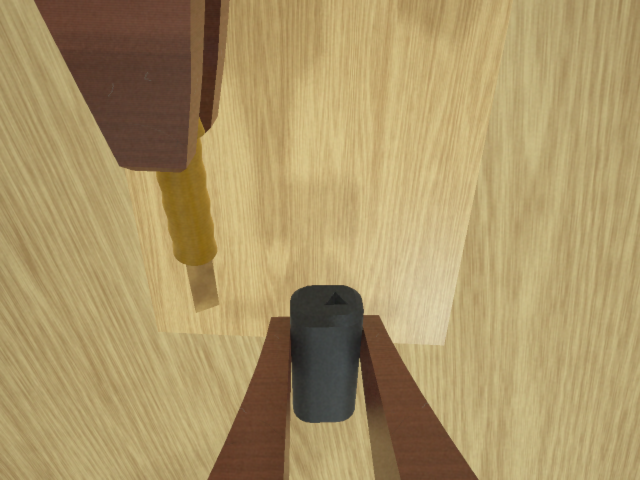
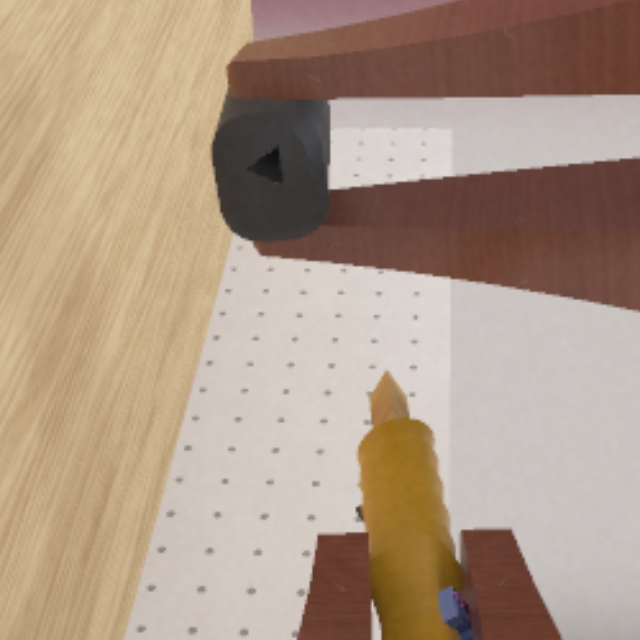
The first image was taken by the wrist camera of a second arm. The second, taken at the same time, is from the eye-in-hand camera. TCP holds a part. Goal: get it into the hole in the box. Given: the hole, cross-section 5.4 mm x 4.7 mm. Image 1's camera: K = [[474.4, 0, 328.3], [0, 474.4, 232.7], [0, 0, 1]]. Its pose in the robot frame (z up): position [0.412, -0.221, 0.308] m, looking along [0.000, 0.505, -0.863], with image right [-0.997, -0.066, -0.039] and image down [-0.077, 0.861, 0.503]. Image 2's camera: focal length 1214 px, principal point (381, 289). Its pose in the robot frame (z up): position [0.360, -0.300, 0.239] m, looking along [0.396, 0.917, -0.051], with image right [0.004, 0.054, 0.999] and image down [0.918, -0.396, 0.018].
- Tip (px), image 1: (205, 304)
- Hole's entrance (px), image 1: (336, 299)
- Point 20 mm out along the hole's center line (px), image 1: (339, 233)
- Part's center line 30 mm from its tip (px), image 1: (182, 180)
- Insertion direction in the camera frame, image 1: [-0.02, 0.82, 0.58]
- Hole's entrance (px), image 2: (268, 167)
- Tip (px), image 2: (387, 387)
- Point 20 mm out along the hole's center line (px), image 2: (259, 225)
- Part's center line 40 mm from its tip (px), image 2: (414, 581)
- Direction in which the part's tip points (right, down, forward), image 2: [-0.06, -0.43, 0.90]
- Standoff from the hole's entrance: 11.0 mm
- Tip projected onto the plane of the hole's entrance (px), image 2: (384, 347)
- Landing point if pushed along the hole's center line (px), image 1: (211, 340)

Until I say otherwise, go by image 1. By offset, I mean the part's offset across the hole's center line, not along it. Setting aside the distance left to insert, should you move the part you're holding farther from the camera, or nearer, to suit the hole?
Farther

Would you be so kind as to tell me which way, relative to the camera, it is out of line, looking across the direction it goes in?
Toward the camera

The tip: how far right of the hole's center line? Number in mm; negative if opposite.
-29.4

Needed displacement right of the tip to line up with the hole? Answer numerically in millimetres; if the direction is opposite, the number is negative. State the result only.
29.4

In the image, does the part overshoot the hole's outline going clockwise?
No.

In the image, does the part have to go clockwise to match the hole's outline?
Yes.

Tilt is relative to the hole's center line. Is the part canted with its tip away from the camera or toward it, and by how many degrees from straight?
Tip away from the camera, 2°

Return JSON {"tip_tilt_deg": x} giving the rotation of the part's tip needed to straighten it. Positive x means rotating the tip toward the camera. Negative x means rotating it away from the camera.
{"tip_tilt_deg": 2}

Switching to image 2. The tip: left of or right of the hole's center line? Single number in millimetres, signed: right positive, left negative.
16.1

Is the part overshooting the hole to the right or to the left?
right

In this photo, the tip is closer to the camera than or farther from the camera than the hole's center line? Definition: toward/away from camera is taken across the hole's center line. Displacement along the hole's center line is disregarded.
Farther

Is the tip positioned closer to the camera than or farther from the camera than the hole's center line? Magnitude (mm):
Farther, 26.6 mm
